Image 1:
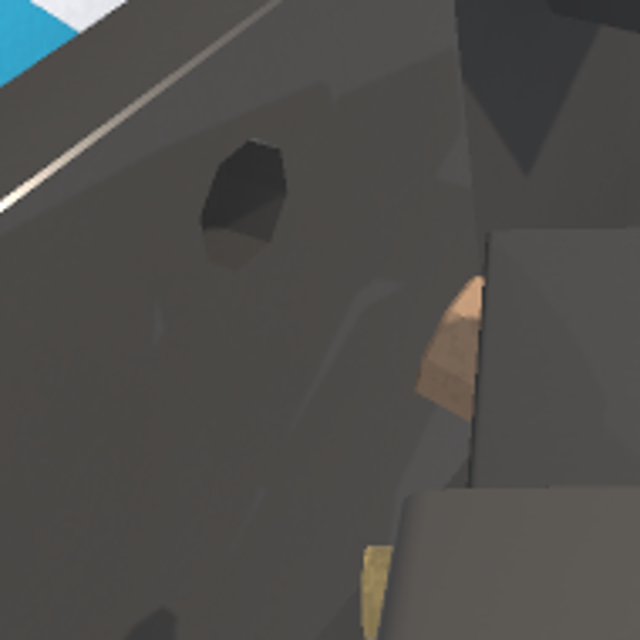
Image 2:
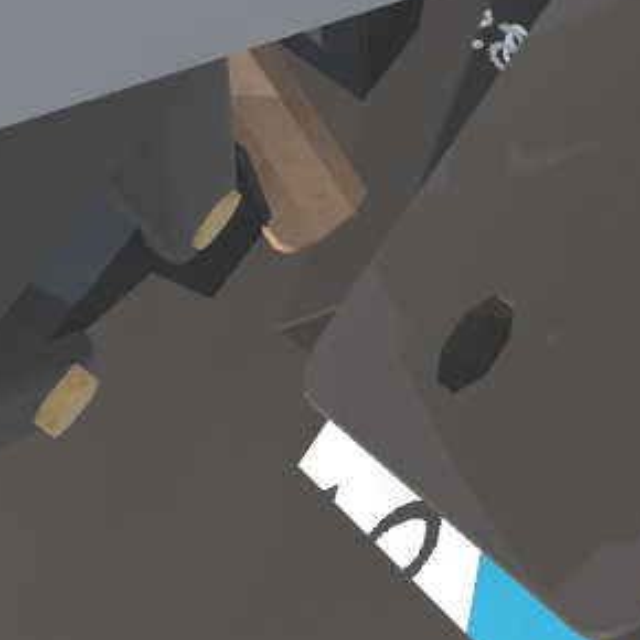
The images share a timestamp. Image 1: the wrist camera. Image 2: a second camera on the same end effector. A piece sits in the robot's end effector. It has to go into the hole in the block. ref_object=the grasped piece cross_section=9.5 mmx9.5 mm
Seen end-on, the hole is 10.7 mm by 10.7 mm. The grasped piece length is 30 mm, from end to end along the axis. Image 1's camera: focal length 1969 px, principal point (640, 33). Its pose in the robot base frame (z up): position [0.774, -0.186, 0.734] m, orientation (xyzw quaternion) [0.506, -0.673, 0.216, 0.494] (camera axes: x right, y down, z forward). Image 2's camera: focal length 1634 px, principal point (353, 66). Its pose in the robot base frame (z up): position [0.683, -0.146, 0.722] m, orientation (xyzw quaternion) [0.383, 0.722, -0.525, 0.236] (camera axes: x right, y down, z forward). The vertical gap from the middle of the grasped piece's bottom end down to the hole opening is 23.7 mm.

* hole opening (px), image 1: (245, 204)
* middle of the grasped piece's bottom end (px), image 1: (446, 331)
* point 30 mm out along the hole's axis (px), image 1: (560, 301)
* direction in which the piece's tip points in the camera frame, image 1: [-0.88, -0.45, 0.16]
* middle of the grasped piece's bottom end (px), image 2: (323, 223)
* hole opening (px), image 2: (474, 343)
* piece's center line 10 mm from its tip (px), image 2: (265, 135)
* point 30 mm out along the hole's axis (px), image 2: (248, 179)
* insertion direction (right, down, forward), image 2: [0.74, 0.58, 0.34]
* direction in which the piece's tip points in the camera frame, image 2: [0.53, 0.83, 0.19]
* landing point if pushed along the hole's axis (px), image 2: (504, 355)
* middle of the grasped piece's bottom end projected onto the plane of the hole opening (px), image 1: (197, 250)

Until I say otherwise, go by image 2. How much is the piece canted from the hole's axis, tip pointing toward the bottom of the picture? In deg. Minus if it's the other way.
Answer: +19.9

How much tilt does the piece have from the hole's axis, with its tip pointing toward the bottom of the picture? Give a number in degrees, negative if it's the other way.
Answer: +19.9

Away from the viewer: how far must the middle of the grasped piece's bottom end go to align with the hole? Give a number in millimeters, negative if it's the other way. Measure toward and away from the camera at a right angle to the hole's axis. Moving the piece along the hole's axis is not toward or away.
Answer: +6.2

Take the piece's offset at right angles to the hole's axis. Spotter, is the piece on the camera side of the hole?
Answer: Yes

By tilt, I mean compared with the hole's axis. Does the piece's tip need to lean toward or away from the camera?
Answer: It needs to lean away from the camera.

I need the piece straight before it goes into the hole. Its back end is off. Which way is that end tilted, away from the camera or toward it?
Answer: Away from the camera.

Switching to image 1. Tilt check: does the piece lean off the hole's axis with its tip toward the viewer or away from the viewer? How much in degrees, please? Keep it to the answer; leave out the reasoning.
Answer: toward, 17.6 deg

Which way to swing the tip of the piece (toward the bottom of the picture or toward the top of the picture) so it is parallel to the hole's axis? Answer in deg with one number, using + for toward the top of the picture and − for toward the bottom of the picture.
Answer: -11.1
